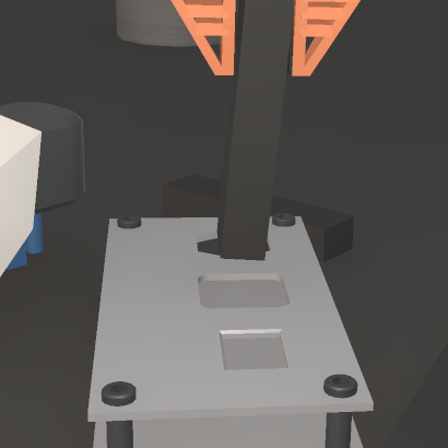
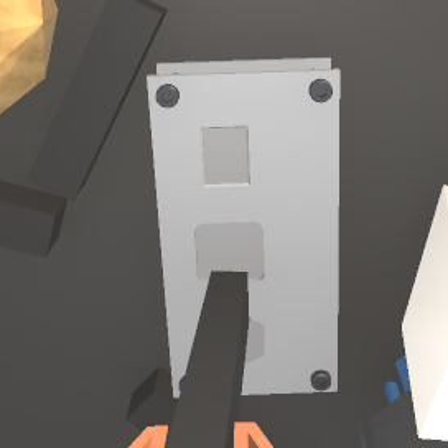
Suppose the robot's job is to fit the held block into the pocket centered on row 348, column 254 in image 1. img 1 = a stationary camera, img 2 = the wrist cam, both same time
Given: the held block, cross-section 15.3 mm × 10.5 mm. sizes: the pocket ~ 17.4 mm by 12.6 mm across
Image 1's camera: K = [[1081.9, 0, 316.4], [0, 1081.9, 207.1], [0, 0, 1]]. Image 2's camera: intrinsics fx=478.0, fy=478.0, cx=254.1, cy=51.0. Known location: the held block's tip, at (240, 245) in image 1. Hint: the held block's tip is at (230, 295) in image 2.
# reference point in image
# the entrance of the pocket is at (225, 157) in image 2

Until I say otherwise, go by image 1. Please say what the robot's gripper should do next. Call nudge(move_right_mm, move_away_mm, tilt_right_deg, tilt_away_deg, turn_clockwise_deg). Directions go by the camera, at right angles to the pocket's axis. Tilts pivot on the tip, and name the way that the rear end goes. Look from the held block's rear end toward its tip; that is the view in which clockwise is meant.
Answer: nudge(3.6, -39.2, -5, 4, 0)
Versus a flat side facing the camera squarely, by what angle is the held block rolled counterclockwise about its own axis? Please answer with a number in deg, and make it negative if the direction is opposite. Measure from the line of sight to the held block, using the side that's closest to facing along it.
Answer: 7
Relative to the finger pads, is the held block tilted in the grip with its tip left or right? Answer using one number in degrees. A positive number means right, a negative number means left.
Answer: -4
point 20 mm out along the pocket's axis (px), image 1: (256, 259)
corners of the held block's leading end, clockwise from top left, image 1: (216, 231), (259, 233), (264, 260), (220, 258)
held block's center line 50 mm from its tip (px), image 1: (261, 43)
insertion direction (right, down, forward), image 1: [-0.04, 0.95, 0.32]
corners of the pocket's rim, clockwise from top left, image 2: (201, 129), (246, 127), (248, 184), (205, 185)
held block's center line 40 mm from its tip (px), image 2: (208, 420)
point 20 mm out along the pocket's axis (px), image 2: (221, 192)
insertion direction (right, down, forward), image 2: [-0.01, -0.22, 0.98]
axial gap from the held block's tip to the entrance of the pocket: 8 mm
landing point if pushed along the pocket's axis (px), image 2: (231, 276)
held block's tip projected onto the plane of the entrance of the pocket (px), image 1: (239, 276)
